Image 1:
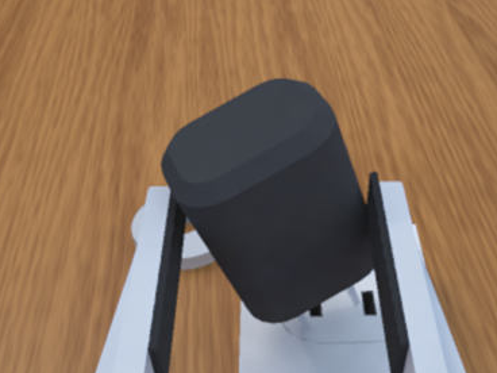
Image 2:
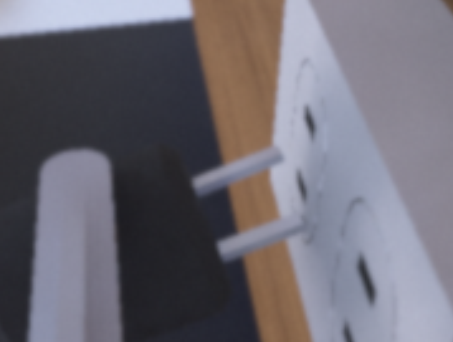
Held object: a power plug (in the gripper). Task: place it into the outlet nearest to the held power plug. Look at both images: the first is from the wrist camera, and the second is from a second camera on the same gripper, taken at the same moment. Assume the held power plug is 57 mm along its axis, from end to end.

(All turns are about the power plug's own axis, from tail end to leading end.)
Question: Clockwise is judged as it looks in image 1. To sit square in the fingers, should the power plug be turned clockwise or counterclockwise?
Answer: clockwise
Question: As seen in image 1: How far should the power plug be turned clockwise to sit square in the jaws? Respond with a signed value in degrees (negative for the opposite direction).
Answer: 22
